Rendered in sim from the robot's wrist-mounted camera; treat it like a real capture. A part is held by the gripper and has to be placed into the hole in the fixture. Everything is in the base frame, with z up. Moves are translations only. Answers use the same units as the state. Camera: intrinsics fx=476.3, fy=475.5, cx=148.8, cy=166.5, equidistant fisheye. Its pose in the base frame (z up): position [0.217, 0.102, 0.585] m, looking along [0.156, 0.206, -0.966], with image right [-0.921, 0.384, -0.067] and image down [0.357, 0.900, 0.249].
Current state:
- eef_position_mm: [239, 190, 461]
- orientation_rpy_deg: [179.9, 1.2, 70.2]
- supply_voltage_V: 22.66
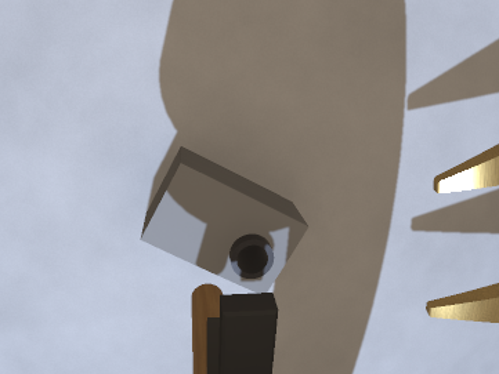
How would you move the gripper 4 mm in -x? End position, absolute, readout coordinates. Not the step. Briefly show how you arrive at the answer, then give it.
Now at [239, 190, 461]
Move by [-4, 0, 0]
x: 239 - 4 = 235
y: 190 + 0 = 190
z: 461 + 0 = 461
So: [235, 190, 461]
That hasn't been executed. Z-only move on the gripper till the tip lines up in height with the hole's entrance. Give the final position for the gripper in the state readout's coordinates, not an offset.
[239, 190, 452]
